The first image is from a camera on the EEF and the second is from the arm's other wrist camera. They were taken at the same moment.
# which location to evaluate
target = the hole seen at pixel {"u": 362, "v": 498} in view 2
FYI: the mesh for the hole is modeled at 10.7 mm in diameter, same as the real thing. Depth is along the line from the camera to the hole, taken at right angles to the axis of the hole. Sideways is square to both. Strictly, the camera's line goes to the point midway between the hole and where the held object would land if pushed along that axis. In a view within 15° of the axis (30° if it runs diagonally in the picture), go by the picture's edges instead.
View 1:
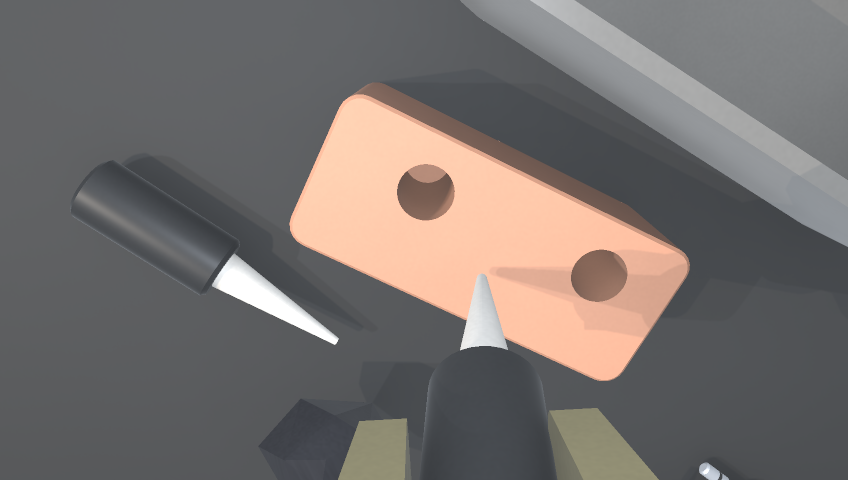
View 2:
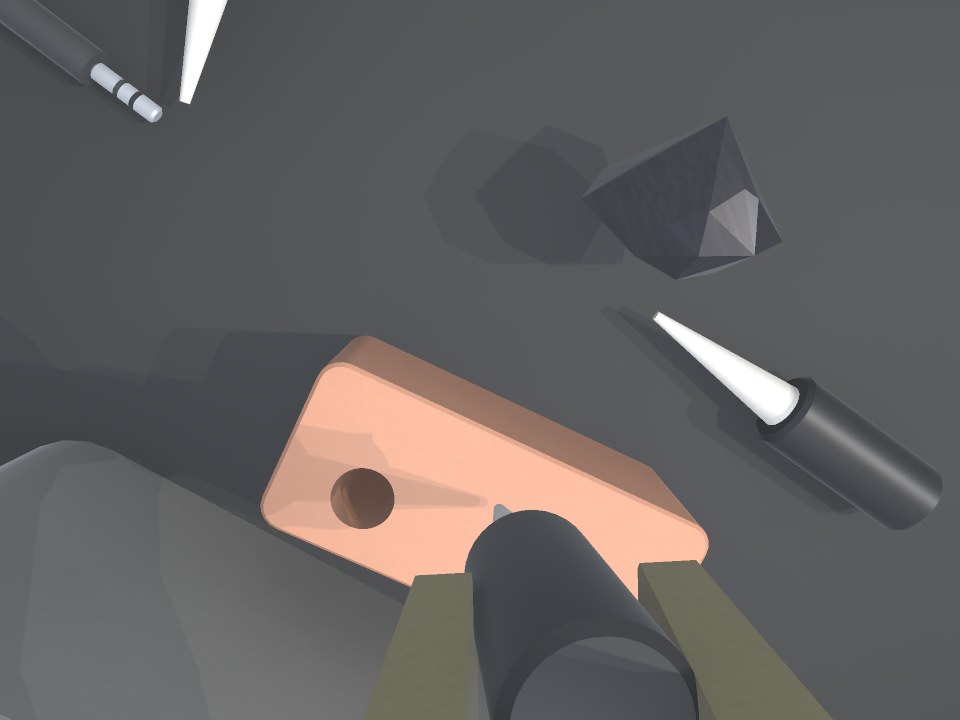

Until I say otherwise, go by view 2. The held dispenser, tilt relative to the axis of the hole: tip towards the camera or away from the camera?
Away
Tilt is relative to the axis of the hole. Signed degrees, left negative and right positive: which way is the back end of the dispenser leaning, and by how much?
+2°
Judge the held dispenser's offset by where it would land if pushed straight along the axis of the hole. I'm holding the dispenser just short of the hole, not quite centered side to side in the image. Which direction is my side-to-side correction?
Leftward.
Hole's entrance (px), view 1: [599, 276]
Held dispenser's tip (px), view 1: [481, 278]
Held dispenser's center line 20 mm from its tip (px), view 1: [483, 338]
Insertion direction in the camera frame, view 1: [0.03, -0.30, 0.95]
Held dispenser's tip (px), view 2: [499, 509]
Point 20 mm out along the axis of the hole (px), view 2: [344, 548]
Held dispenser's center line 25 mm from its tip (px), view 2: [520, 554]
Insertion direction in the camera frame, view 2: [-0.03, -0.16, 0.99]
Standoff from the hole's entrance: 3.6 mm
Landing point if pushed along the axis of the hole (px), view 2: [497, 501]
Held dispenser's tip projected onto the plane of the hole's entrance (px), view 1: [480, 271]
